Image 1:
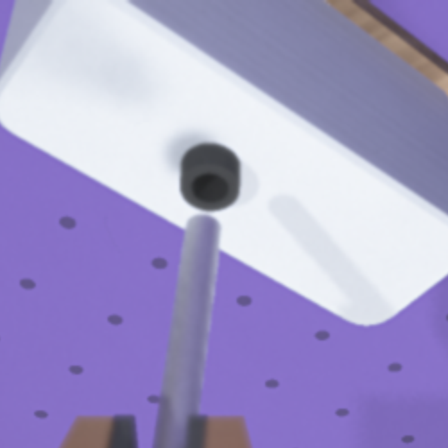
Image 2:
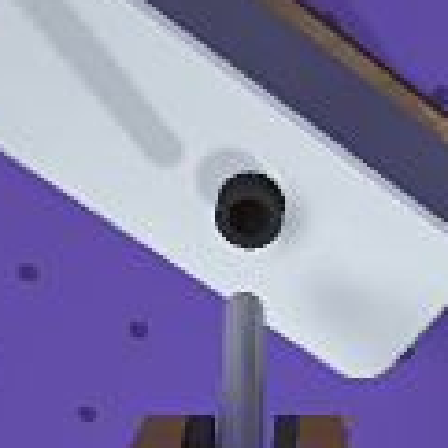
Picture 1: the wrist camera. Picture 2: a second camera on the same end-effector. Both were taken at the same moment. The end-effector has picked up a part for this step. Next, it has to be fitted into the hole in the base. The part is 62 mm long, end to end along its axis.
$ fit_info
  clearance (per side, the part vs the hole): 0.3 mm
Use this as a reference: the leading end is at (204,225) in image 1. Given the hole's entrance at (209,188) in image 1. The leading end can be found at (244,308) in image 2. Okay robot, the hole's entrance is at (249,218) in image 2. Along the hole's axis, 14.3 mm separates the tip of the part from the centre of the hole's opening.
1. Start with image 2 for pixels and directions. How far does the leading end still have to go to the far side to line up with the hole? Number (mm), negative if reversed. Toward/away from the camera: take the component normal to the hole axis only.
-6
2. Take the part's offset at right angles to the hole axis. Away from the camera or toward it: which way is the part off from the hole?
away
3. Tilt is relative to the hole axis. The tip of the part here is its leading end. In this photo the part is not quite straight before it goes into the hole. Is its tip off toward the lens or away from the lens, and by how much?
Away from the lens, 4°
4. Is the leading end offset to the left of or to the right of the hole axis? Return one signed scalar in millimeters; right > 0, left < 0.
1
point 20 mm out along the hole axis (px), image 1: (204,286)
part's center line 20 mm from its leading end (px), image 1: (188,341)
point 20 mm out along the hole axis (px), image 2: (237,288)
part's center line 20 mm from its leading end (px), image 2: (242,385)
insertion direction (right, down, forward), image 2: [-0.01, -0.57, 0.82]
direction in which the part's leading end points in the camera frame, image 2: [-0.07, -0.53, 0.85]
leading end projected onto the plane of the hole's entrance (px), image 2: (251,257)
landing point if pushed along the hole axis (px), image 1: (207,157)
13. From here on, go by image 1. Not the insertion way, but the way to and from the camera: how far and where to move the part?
6 mm farther from the camera
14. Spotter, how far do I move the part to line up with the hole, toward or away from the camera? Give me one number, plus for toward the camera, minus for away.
-6 mm
